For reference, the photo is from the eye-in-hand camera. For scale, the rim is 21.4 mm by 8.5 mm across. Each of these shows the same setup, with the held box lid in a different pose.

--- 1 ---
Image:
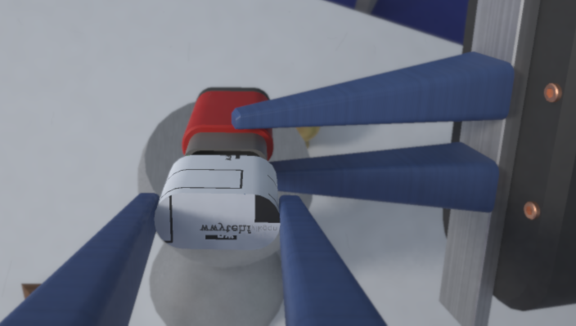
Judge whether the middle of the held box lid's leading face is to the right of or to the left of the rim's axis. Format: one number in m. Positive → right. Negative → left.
0.0000

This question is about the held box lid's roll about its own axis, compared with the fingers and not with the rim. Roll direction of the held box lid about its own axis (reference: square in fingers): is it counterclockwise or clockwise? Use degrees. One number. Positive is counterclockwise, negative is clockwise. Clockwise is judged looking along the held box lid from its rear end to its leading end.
0

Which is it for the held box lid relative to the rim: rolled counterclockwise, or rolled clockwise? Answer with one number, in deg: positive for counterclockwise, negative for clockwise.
0

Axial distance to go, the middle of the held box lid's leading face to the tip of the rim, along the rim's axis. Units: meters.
0.0099 m

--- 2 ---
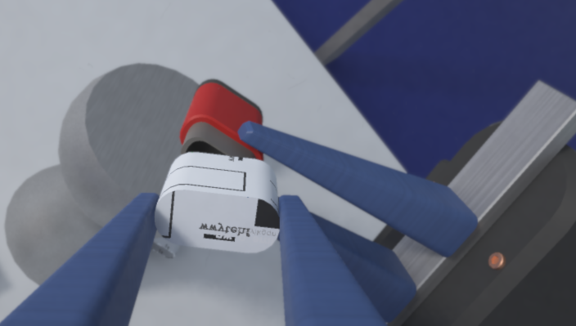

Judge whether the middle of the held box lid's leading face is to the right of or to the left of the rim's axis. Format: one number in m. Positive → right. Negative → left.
0.0015

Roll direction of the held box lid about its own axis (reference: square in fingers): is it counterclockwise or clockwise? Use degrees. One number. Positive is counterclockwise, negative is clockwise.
-6

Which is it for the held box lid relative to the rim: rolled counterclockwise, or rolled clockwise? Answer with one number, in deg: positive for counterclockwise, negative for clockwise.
27

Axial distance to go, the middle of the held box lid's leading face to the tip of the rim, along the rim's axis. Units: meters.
0.0118 m

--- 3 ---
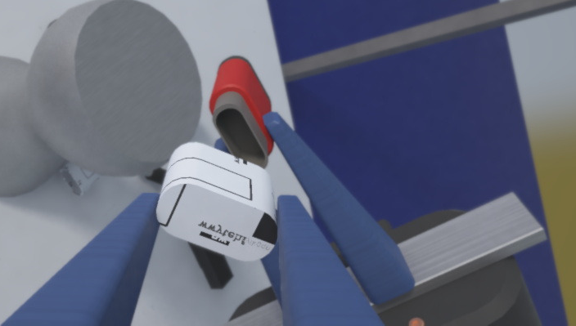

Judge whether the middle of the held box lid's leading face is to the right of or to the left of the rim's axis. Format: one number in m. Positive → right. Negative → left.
-0.0039

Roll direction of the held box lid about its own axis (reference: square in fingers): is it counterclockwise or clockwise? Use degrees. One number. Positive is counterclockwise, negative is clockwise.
-23

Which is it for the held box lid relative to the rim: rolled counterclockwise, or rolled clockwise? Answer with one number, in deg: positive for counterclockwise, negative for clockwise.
37

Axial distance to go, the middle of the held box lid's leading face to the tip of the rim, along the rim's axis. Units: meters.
0.0195 m

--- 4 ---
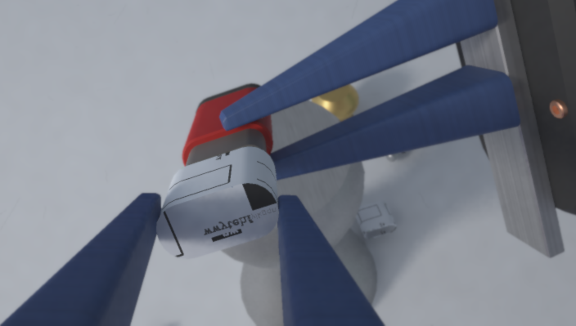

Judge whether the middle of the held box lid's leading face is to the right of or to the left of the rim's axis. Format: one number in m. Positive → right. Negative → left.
0.0000

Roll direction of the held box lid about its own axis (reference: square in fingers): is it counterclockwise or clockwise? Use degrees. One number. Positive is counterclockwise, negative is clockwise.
20

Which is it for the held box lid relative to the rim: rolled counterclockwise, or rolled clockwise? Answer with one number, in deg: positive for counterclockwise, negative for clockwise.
0

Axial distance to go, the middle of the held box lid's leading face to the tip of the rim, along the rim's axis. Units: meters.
0.0069 m
